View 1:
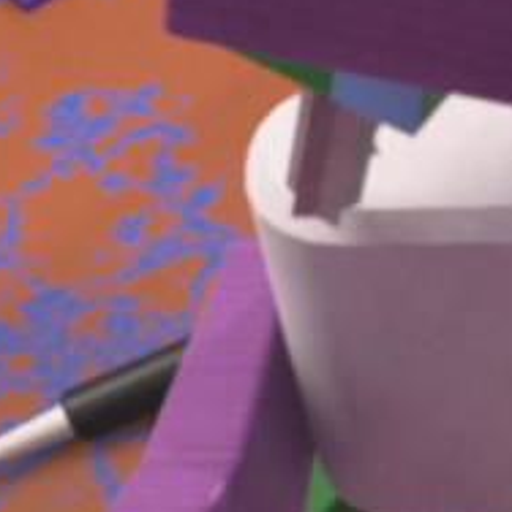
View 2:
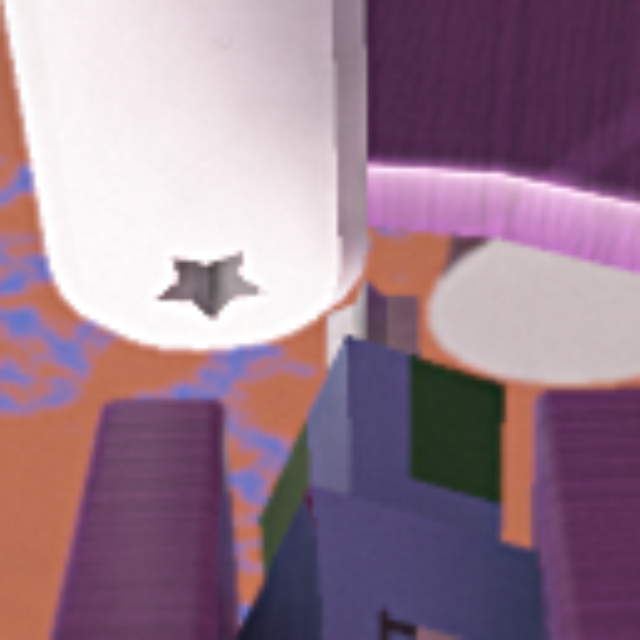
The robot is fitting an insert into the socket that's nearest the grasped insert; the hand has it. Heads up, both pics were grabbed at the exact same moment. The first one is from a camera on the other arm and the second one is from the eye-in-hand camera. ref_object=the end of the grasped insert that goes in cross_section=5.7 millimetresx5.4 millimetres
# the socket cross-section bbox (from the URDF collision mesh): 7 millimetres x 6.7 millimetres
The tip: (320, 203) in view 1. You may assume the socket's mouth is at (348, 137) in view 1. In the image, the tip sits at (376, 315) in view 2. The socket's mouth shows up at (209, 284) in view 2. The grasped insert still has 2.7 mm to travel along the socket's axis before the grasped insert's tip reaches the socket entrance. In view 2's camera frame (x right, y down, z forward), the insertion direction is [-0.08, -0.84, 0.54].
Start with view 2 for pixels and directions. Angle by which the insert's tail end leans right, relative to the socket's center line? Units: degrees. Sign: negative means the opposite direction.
-3.3
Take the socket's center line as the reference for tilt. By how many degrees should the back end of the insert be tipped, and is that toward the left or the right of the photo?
3.3°, toward the right.
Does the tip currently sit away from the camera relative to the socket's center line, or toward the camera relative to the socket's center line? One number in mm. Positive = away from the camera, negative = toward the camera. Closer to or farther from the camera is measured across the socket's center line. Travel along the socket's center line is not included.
1
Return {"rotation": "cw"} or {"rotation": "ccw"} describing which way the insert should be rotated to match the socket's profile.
{"rotation": "ccw"}
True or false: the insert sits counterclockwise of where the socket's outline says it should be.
False.
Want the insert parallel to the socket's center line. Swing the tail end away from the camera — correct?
yes
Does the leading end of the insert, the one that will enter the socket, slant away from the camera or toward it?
away
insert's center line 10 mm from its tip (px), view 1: (341, 97)
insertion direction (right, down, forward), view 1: [0.02, 0.65, 0.76]
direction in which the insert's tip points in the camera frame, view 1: [-0.27, 0.68, 0.68]
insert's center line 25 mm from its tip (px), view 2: (382, 585)
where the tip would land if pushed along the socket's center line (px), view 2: (372, 281)
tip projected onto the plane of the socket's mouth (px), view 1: (325, 228)
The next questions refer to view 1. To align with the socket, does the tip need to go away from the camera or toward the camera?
away
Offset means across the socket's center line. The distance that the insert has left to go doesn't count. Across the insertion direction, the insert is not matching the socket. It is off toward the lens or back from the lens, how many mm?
Toward the lens, 10 mm.
